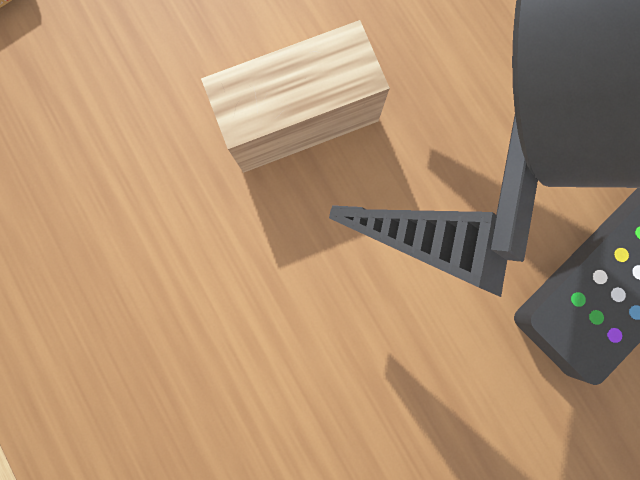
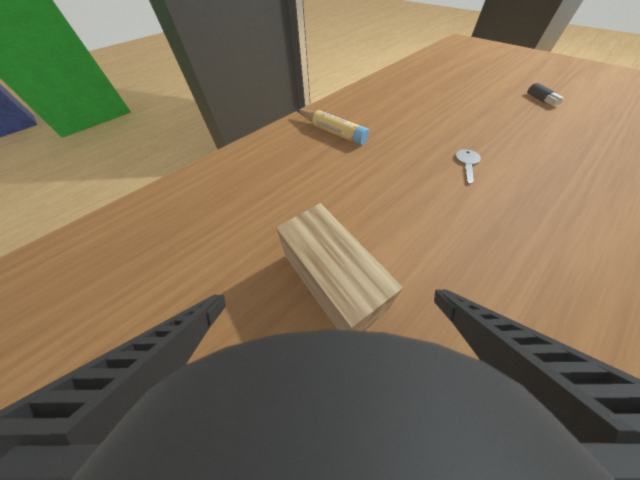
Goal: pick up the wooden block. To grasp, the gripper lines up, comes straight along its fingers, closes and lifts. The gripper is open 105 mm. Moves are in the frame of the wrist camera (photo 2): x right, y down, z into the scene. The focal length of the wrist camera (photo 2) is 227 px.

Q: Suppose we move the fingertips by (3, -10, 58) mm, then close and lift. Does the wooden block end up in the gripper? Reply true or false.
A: true

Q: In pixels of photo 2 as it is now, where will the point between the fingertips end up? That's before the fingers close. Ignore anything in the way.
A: (329, 265)

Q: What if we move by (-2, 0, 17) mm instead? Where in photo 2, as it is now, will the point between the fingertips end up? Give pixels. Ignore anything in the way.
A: (323, 290)
